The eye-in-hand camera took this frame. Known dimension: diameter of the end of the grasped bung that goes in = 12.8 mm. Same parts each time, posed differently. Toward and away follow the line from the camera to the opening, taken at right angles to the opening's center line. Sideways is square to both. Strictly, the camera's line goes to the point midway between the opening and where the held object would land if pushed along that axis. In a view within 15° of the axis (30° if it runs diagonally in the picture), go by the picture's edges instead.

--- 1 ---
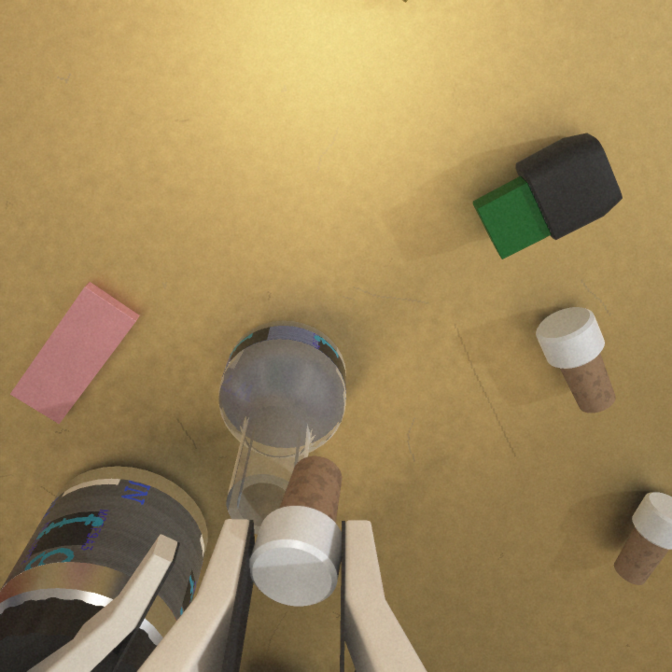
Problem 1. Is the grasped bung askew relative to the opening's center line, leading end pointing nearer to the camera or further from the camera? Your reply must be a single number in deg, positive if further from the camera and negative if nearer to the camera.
-3
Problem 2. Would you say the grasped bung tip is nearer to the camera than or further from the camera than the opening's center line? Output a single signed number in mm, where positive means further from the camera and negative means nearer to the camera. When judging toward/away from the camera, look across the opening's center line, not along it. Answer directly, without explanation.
-13
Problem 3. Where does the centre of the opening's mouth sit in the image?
(264, 505)
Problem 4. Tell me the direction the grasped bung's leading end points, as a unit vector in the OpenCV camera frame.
[0.14, -0.46, 0.88]

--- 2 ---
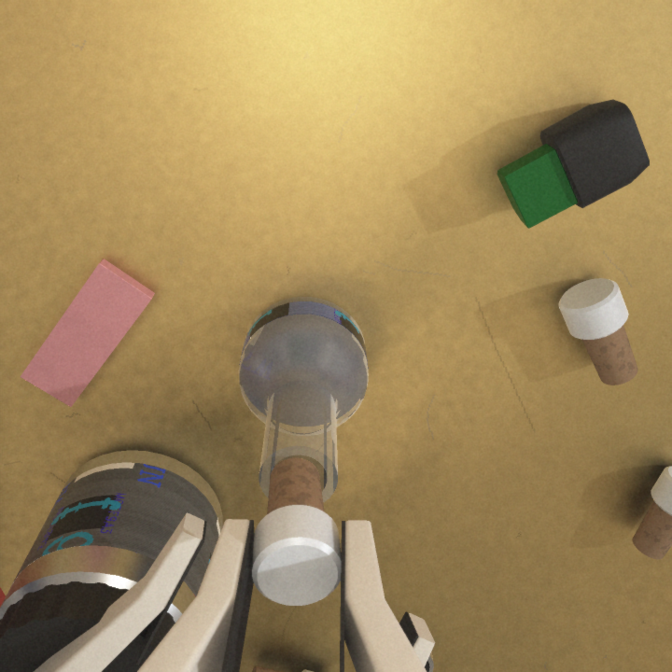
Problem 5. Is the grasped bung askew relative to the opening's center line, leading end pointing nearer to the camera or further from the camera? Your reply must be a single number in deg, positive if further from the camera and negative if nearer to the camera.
0
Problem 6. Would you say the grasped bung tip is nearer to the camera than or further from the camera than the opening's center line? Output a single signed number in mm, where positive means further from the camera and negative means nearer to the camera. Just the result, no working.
-2
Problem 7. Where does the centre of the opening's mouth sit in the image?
(298, 478)
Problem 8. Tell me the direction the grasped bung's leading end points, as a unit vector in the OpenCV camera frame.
[-0.07, -0.43, 0.90]

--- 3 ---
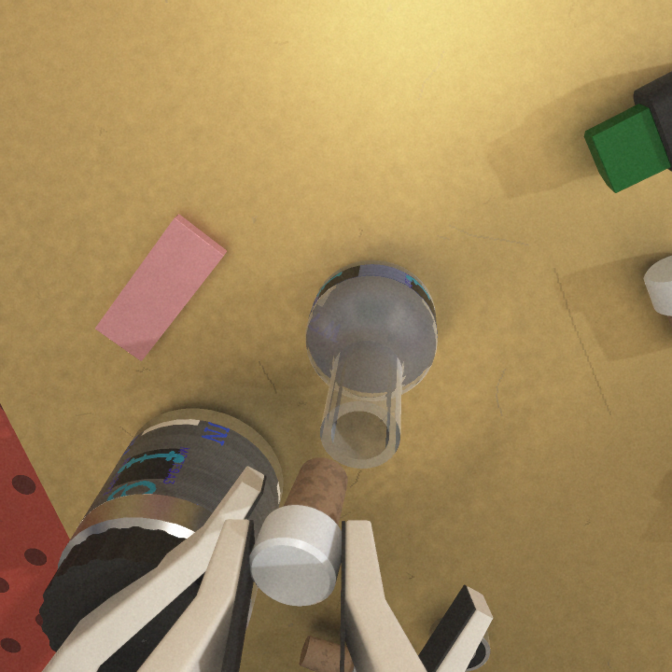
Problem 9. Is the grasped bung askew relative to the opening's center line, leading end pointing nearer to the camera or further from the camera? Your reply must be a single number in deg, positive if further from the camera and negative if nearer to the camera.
-1
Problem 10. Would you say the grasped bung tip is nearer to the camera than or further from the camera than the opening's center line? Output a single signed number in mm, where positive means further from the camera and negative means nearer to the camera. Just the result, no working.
10
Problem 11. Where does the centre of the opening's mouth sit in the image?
(360, 435)
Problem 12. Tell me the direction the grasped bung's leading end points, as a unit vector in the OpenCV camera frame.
[0.19, -0.44, 0.88]

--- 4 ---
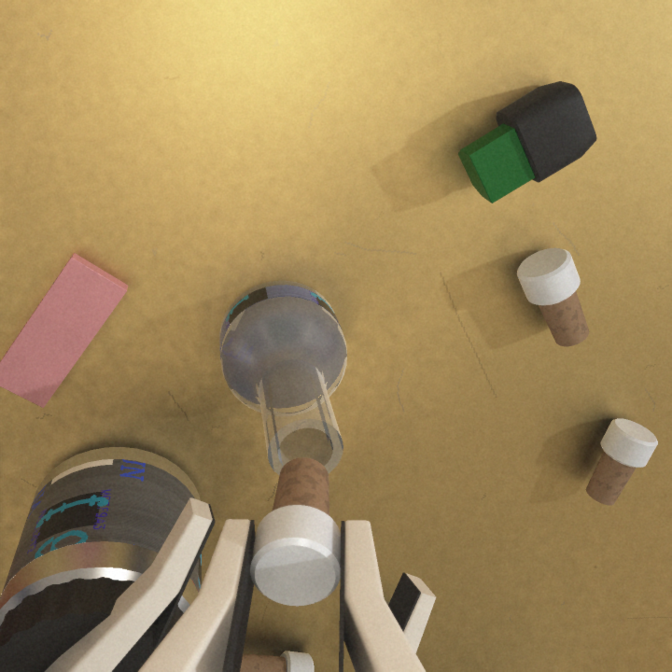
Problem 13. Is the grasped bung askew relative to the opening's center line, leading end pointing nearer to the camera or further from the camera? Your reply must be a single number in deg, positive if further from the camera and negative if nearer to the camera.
2
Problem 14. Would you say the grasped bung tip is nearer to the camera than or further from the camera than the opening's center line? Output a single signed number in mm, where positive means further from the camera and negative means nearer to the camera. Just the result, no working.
0
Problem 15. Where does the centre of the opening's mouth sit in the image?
(305, 451)
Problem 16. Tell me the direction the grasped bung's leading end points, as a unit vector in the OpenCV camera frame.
[0.02, -0.44, 0.90]

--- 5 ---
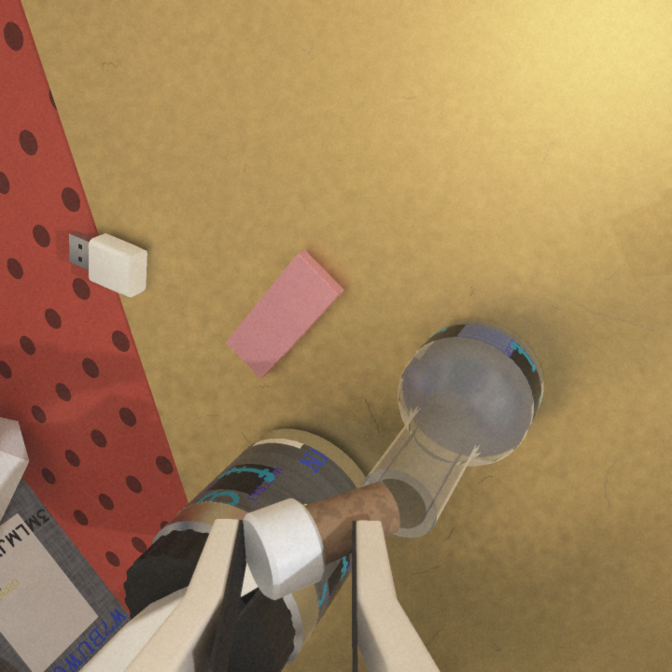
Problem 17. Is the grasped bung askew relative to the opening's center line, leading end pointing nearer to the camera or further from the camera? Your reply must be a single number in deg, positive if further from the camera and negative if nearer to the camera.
-15
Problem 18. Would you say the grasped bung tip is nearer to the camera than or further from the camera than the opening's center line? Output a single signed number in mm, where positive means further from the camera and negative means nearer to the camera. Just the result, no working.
-4
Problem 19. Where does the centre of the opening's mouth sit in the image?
(398, 503)
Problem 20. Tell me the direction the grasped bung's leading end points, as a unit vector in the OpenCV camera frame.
[0.87, -0.22, 0.45]

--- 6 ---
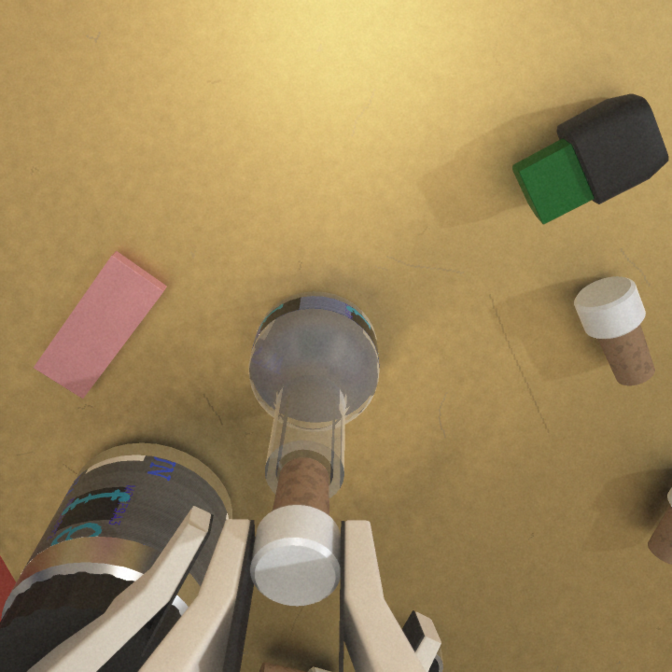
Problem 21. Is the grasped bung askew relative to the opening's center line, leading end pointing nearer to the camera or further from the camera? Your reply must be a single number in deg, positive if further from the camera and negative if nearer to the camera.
0
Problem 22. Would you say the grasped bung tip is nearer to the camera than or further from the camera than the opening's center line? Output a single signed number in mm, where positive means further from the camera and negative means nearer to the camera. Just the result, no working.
0
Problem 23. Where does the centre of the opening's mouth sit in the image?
(304, 473)
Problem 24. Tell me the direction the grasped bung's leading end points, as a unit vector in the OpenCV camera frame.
[0.02, -0.44, 0.90]

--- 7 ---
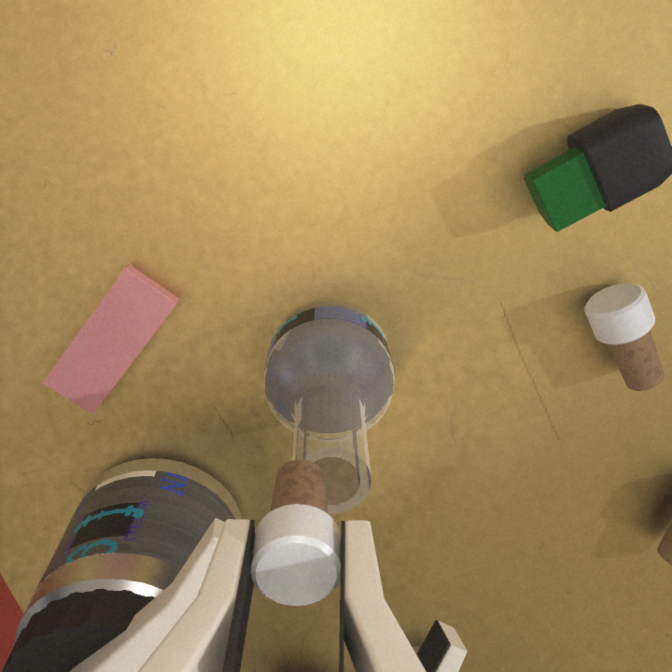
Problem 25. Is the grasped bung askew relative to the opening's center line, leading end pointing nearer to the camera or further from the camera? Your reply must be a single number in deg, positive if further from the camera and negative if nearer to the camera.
0
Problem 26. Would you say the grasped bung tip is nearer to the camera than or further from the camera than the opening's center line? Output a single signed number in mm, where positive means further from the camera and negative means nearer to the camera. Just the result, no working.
0
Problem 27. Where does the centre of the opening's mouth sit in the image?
(331, 481)
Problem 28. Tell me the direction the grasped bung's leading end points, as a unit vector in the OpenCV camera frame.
[-0.02, -0.41, 0.91]

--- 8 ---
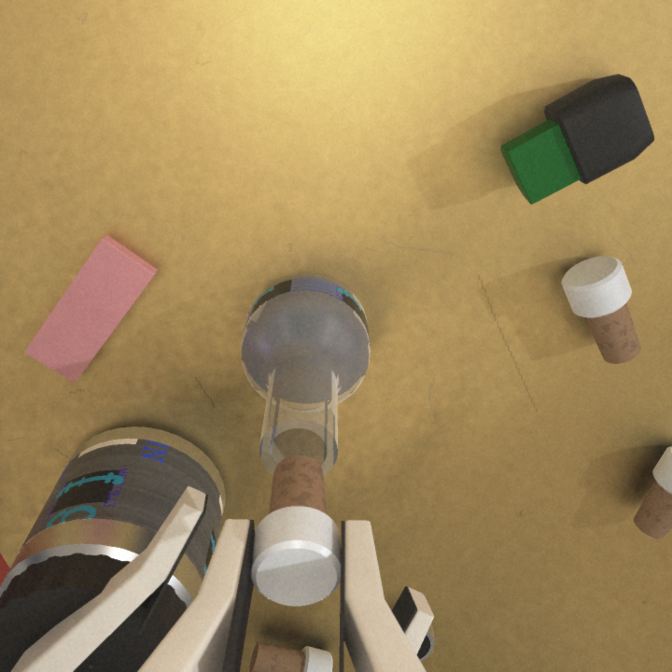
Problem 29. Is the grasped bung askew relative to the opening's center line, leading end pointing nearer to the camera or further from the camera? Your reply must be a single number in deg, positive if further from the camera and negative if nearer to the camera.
-1
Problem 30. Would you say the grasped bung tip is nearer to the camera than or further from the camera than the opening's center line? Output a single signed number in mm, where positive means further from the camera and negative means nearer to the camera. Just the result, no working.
2
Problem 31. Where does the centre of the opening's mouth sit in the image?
(298, 451)
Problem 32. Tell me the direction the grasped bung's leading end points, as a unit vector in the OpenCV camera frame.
[-0.03, -0.47, 0.88]
